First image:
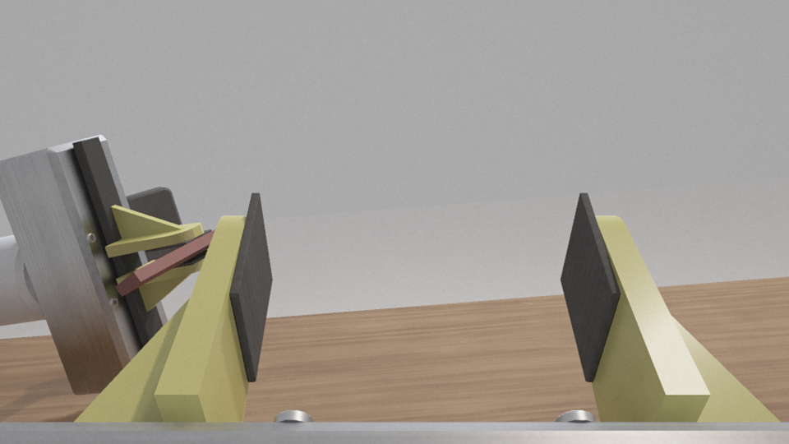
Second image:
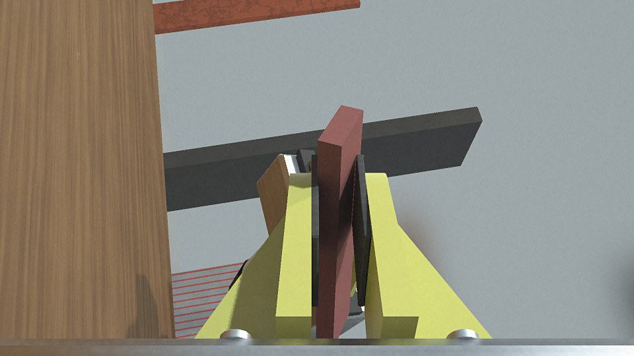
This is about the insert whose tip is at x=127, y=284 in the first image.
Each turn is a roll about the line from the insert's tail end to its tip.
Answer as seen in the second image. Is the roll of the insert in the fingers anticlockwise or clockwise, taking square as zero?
clockwise
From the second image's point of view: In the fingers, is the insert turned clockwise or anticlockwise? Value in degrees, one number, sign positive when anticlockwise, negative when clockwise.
-22
